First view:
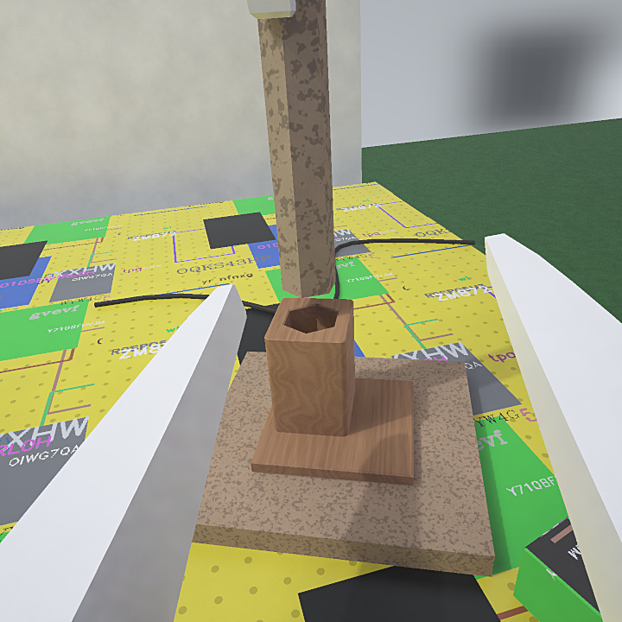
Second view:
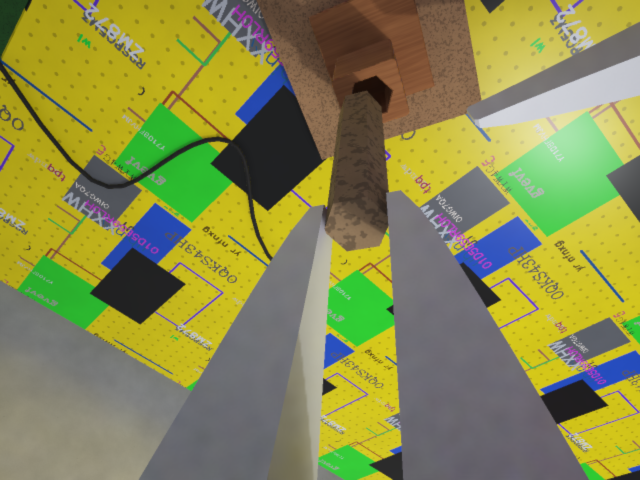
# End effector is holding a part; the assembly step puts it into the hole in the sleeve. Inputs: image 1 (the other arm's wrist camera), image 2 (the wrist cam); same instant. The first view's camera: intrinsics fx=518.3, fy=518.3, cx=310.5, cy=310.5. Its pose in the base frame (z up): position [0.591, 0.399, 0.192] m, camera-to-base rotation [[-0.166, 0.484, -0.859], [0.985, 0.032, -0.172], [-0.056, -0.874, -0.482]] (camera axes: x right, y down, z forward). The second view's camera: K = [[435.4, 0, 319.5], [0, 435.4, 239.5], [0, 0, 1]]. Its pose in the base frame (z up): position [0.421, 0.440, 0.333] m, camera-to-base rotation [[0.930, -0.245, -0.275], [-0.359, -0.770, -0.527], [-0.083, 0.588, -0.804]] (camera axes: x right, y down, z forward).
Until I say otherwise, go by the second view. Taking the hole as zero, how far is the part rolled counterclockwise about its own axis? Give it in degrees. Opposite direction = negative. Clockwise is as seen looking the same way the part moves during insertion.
-6

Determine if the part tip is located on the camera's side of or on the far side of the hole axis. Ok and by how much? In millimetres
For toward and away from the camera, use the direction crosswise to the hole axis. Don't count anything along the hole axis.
far side, 3.4 mm

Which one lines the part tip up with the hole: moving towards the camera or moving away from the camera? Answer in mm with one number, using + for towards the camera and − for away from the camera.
3.4

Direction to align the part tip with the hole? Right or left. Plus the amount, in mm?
right, 6.2 mm

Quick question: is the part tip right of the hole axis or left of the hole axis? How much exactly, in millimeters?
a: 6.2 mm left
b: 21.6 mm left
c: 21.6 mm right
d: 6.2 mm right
a

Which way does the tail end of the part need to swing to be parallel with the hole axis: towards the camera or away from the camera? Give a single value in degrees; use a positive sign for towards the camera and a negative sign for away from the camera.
0

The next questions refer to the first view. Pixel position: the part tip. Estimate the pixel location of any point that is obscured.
[309, 285]

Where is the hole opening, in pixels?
[311, 317]

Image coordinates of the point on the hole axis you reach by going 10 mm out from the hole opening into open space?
[309, 297]

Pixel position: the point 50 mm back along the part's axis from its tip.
[301, 169]

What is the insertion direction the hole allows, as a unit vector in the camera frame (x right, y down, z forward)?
[0.06, 0.87, 0.48]

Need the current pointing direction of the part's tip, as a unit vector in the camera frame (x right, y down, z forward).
[0.06, 0.87, 0.48]

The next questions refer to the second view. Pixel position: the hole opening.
[370, 97]

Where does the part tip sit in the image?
[359, 111]

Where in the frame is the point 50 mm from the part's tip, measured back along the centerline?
[358, 149]

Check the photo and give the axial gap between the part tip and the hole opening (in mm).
12.1 mm

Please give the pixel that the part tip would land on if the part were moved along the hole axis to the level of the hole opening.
[360, 104]

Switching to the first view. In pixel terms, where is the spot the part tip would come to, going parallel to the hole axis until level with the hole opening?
[310, 309]
